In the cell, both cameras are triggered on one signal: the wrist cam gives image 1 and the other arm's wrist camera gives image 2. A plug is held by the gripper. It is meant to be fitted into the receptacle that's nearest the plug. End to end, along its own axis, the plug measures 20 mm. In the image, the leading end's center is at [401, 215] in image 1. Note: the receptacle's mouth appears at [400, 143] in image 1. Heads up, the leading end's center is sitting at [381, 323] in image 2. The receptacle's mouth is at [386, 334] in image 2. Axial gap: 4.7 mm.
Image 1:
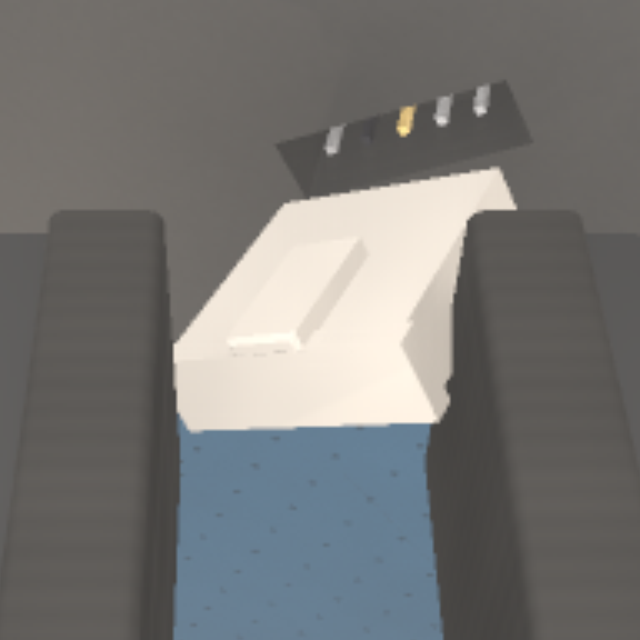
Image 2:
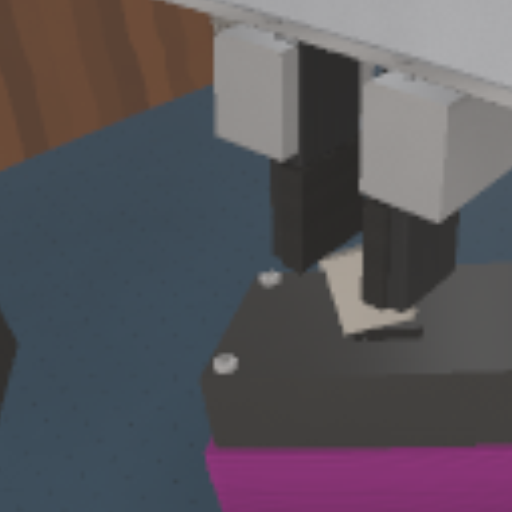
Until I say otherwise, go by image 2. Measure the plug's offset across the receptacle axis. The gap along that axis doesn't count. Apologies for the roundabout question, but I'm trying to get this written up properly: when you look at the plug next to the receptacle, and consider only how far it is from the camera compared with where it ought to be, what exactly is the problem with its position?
It's too close to the camera

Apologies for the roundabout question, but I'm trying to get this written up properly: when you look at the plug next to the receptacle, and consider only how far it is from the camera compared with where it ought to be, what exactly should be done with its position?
Move it farther from the camera

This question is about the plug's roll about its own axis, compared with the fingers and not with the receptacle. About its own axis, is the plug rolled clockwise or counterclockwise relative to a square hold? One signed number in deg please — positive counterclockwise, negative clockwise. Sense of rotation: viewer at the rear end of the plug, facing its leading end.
29

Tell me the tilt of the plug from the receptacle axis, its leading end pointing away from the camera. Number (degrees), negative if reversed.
-12

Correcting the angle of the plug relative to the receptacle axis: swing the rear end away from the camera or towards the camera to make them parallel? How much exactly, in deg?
12 degrees towards

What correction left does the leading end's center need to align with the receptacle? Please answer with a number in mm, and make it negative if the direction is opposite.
-1.0

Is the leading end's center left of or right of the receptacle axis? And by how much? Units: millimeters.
1.0 mm left

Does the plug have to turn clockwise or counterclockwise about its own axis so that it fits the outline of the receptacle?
clockwise

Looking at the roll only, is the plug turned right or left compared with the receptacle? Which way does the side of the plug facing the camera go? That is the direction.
right
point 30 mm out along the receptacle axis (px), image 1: [330, 466]
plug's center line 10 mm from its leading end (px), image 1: [346, 299]
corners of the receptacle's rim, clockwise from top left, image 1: [274, 144], [506, 80], [533, 143], [307, 200]
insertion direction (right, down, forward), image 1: [0.21, -0.71, 0.67]
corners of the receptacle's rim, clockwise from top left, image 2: [353, 330], [423, 327], [421, 339], [349, 341]
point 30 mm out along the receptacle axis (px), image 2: [372, 224]
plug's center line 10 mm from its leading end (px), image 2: [369, 285]
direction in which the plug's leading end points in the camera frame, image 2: [0.27, 0.94, 0.20]
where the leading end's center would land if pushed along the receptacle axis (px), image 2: [383, 340]
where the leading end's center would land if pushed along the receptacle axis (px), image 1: [410, 174]

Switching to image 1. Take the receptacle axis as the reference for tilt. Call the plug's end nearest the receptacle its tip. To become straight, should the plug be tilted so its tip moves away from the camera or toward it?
It should be tilted so its tip moves toward the camera.

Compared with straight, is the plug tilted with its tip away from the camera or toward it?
It's tilted with its tip away from the camera.
